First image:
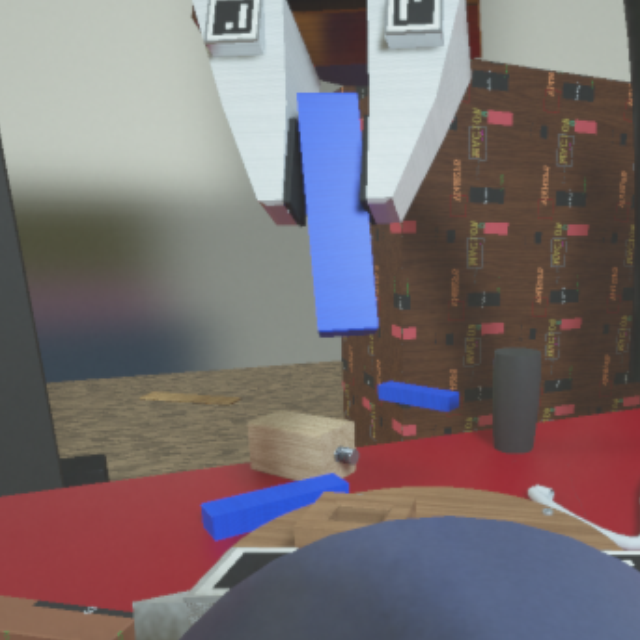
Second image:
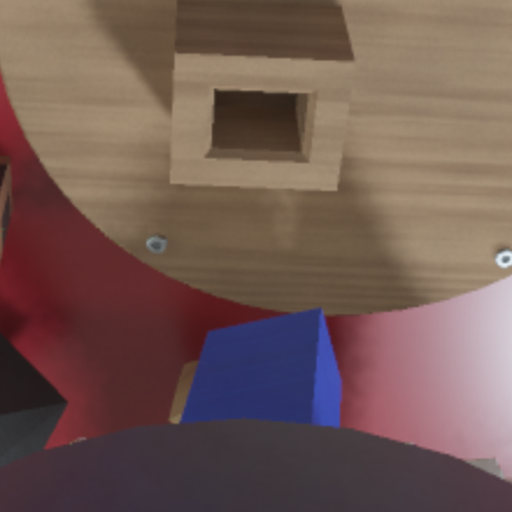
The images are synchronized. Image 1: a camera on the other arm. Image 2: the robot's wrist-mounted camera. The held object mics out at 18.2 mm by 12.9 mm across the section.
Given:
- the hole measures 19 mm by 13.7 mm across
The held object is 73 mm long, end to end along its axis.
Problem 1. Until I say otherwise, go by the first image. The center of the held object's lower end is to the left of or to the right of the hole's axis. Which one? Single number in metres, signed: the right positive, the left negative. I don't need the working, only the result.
-0.001
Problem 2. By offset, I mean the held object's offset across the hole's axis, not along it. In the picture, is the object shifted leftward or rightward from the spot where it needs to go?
It's shifted leftward.
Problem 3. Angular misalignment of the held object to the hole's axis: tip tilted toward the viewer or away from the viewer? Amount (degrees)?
18° toward
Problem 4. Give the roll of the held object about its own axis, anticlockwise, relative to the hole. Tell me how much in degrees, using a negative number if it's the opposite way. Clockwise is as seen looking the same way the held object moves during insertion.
+20
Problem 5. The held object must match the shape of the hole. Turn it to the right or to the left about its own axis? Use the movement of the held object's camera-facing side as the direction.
Left
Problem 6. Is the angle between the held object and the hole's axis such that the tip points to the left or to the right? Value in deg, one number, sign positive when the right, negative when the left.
+3
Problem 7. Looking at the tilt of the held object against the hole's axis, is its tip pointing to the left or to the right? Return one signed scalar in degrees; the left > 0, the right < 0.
-3
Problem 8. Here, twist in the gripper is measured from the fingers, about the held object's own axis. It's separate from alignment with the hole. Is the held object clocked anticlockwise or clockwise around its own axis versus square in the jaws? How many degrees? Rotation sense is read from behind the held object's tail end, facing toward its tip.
16° anticlockwise
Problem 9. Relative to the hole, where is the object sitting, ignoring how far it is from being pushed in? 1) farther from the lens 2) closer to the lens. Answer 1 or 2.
2
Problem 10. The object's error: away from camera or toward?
Toward the camera.
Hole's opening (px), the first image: [357, 511]
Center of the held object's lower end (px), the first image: [348, 333]
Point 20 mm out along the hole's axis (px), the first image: [356, 459]
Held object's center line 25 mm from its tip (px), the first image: [340, 254]
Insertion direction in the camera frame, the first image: [-0.02, 0.95, 0.30]
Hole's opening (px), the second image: [259, 125]
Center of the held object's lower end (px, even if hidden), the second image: [275, 354]
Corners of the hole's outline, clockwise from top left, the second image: [214, 92], [309, 97], [302, 156], [210, 151]
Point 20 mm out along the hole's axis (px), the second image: [263, 177]
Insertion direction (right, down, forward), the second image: [-0.03, -0.60, 0.80]
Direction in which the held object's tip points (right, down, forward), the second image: [0.10, -0.35, 0.93]
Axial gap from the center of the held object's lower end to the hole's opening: 0.064 m
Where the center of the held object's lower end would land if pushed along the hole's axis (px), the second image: [258, 146]
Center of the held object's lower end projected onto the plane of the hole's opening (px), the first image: [354, 517]
